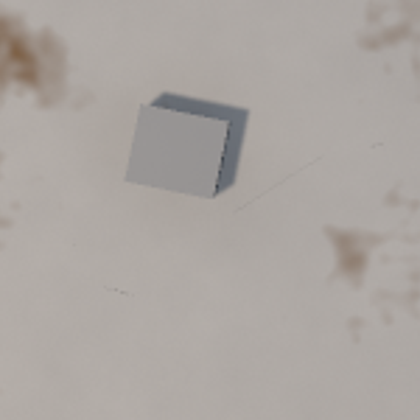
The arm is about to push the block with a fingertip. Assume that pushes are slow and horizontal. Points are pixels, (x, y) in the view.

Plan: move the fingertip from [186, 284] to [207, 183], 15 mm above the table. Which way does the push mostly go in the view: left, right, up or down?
up

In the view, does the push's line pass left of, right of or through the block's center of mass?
Right of it

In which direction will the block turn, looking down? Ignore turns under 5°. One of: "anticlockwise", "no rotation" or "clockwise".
anticlockwise
